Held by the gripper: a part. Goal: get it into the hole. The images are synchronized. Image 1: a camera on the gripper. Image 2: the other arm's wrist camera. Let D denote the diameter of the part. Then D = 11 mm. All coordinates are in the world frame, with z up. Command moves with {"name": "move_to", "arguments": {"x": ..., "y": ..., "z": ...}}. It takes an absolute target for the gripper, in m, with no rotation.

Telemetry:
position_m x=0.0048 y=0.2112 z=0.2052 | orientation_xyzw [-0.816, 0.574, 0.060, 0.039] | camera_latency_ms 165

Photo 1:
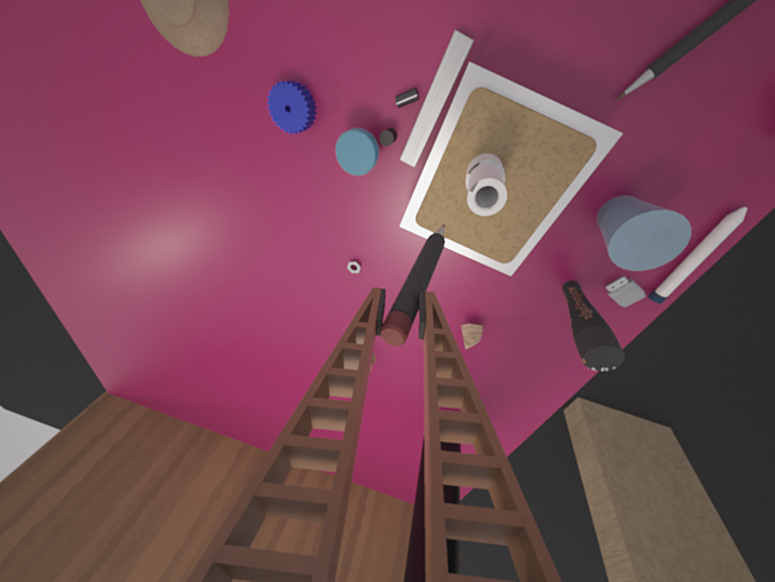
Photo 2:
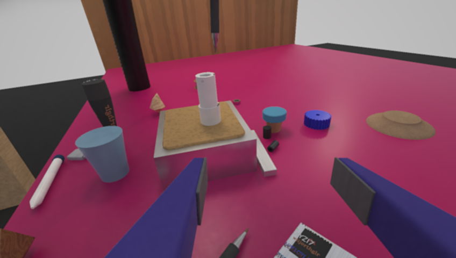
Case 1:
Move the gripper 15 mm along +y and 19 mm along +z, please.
{"name": "move_to", "arguments": {"x": 0.0048, "y": 0.2262, "z": 0.2242}}
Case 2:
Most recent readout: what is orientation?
[-0.816, 0.574, 0.060, 0.039]
